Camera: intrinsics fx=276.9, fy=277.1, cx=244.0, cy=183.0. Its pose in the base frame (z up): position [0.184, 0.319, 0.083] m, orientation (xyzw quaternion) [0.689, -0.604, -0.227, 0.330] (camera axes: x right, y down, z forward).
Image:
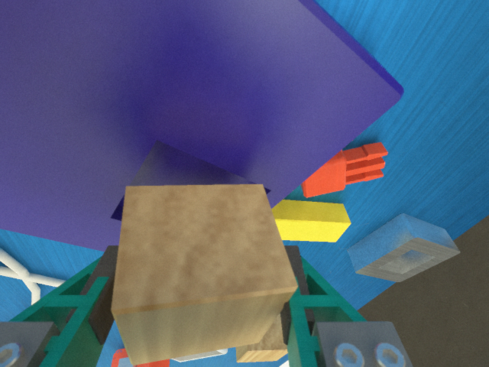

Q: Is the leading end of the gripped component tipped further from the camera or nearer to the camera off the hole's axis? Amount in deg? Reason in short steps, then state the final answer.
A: If it were straight, the gripped component would be seen about 55° from end-on
It's seen about 54° from end-on
Its tail end leans 55 - 54 = 1° nearer to the camera, so its leading end points further from the camera
Final answer: 1 degree further
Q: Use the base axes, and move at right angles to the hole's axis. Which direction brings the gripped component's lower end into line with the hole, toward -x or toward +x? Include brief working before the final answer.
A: Move to the right ≈ -2.3 mm, along [0.00, -1.00, 0.00]
Move further from the camera ≈ 3.2 mm, along [-1.00, 0.00, 0.00]
x: -2.3 × 0.0 + 3.2 × -1.0 = -3.2 mm
Final answer: -x
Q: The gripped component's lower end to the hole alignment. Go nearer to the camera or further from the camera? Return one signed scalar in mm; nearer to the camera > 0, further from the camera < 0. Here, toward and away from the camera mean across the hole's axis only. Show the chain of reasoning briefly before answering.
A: Leading end at (194, 223), hole at (189, 204)
Gap along the axis ≈ 11.4 mm
Pushed straight in, it lands at (195, 199)
Its miss has a component of 5.1 px nearer to the camera
Scale that way ≈ 1.61 px/mm
Offset = 5.1 / 1.61 = 3.2 mm
Final answer: -3.2
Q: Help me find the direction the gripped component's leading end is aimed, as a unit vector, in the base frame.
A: [-0.03, 0.12, -0.99]
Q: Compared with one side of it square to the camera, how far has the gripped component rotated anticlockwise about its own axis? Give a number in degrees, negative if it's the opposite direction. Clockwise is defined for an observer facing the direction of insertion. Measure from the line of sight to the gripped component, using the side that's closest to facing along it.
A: -7
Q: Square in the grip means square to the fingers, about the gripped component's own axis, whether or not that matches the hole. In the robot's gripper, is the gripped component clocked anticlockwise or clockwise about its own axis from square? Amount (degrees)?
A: 11 degrees clockwise
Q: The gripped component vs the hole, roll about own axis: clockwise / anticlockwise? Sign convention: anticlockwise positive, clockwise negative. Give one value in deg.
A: 25
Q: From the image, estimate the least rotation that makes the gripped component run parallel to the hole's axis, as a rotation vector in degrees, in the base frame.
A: [-7, -2, 0]
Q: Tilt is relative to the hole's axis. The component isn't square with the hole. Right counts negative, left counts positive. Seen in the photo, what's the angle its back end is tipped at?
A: -7°
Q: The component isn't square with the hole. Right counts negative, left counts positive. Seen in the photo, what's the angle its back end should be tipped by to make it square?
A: 7°
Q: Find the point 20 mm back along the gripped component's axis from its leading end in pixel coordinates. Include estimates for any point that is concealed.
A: (199, 275)
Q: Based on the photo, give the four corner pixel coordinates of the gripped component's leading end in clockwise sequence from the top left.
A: (129, 186), (259, 184), (238, 249), (139, 257)
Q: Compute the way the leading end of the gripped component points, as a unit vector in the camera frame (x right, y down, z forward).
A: [-0.20, -0.71, 0.68]
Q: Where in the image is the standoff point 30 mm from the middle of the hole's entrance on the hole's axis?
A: (184, 276)
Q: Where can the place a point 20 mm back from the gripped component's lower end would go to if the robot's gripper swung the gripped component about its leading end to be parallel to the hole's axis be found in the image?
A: (192, 276)
